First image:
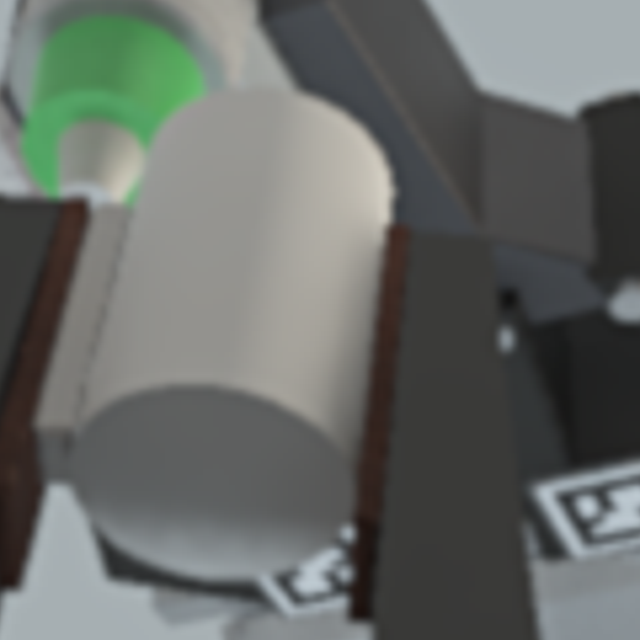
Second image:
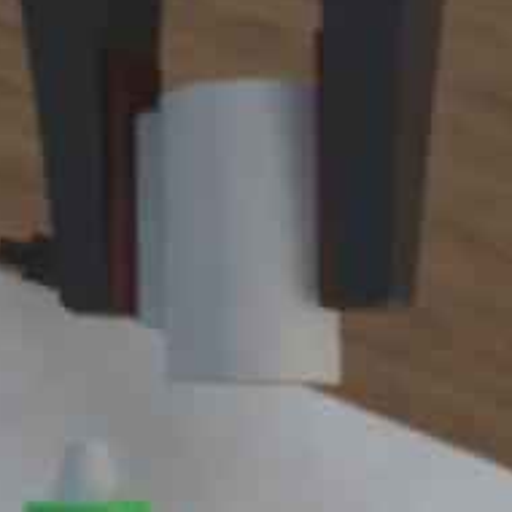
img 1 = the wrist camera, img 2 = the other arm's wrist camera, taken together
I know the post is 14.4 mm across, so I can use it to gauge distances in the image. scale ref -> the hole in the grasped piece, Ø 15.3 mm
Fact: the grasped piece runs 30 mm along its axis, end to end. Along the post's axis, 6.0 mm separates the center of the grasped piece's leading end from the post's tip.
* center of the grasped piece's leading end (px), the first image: [267, 185]
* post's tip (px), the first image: [87, 204]
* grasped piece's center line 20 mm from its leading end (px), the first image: [232, 373]
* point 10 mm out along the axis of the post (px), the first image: [64, 288]
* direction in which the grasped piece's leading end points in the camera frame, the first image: [0.08, -0.70, 0.71]
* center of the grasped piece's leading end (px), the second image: [250, 383]
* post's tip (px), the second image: [86, 441]
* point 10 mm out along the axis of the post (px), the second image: [86, 344]
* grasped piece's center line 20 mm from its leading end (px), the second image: [248, 193]
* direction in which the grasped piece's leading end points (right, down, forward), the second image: [0.01, 1.00, 0.09]
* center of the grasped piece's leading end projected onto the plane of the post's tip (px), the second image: [250, 441]
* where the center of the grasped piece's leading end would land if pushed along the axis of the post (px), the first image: [276, 135]
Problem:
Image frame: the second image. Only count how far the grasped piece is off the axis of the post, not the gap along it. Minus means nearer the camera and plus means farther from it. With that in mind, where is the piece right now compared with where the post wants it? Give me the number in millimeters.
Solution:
+2.1 mm
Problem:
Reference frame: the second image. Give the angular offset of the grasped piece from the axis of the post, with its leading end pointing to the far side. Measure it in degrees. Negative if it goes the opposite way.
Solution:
0
